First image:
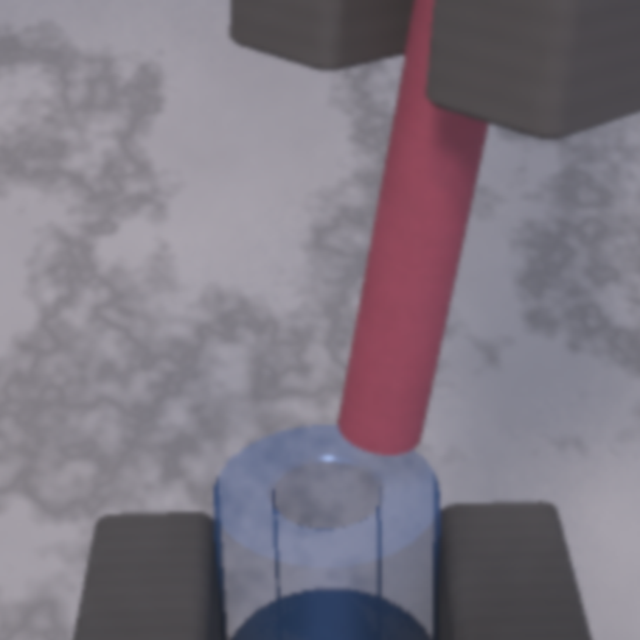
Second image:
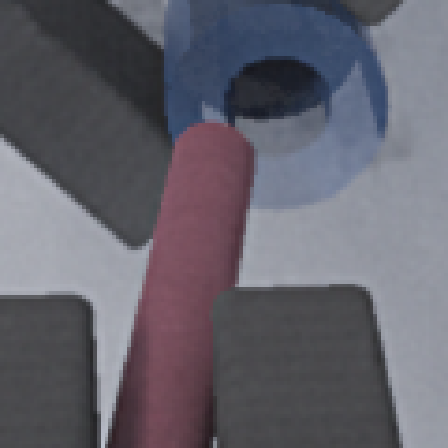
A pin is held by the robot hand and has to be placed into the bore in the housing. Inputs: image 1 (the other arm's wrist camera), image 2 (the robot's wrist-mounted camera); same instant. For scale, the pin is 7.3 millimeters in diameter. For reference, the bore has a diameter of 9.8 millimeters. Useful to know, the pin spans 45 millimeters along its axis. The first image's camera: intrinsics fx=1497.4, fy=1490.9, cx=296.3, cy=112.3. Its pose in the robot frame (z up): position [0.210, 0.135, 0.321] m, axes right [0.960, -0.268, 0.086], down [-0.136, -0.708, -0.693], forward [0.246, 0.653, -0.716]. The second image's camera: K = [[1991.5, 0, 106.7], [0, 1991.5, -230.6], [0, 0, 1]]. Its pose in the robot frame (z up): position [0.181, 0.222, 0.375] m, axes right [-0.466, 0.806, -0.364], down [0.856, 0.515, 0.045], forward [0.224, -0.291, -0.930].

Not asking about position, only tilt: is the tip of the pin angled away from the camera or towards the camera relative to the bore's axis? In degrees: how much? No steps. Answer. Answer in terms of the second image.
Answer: Towards, 4.3°
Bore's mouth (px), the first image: (326, 491)
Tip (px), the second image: (214, 158)
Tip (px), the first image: (379, 428)
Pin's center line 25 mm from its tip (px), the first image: (431, 169)
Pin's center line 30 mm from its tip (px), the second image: (173, 371)
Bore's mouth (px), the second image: (277, 108)
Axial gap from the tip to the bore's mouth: 9.6 mm
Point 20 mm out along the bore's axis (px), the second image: (295, 209)
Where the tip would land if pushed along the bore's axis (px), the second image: (210, 113)
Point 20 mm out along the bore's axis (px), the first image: (321, 298)
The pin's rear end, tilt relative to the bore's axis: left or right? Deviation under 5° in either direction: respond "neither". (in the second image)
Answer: Left
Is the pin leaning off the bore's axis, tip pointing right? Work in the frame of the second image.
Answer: Yes
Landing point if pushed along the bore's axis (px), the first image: (380, 519)
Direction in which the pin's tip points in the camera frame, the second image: [0.15, -0.33, 0.93]
